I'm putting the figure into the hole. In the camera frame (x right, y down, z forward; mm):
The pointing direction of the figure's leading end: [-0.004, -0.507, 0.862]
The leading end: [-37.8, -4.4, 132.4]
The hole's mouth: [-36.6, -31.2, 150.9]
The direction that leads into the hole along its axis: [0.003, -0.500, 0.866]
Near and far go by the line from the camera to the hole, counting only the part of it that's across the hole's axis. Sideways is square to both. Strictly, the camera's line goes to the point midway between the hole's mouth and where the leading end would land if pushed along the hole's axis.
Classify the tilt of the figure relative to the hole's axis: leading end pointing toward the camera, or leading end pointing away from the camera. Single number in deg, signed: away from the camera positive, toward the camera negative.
0
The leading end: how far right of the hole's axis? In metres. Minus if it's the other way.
0.007
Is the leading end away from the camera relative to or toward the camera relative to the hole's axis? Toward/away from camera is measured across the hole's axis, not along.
Away
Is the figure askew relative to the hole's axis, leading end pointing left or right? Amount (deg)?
1° left
